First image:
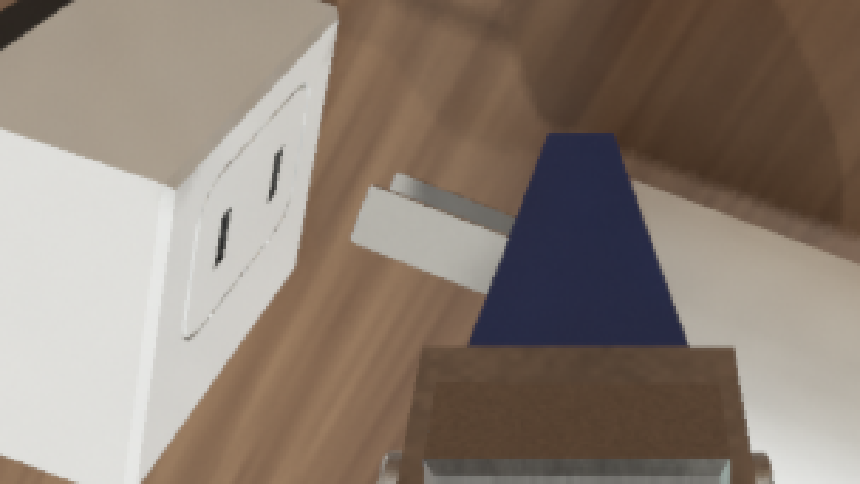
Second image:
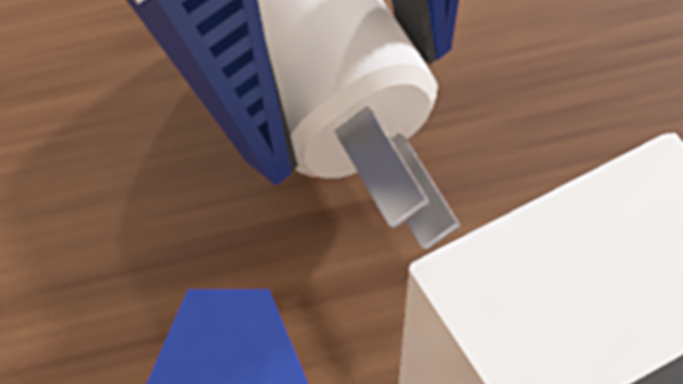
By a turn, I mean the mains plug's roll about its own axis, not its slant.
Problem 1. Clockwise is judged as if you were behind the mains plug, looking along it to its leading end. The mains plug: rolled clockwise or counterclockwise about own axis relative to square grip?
clockwise
